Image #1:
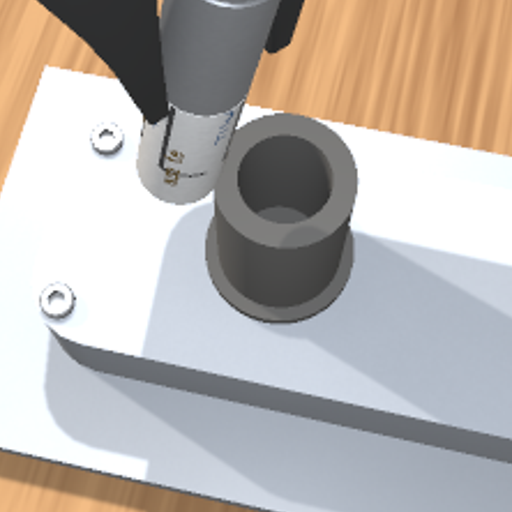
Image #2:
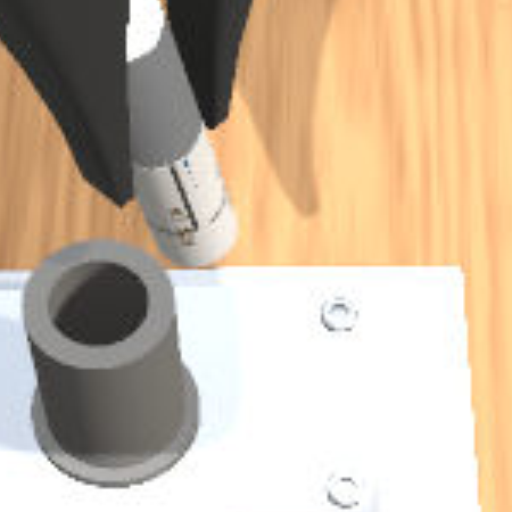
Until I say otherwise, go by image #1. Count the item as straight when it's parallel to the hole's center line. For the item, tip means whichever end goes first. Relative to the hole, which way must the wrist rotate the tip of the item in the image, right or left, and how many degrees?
Right, 9 degrees
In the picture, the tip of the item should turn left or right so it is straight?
right
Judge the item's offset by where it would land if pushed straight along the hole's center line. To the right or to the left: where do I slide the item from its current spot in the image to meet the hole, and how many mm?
To the right, 13.5 mm
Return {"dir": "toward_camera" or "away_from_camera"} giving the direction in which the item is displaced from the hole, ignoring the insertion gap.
{"dir": "toward_camera"}
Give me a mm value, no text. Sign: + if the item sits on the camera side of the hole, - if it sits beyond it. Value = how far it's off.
1.6
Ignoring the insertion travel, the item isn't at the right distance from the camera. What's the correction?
Move it farther from the camera.
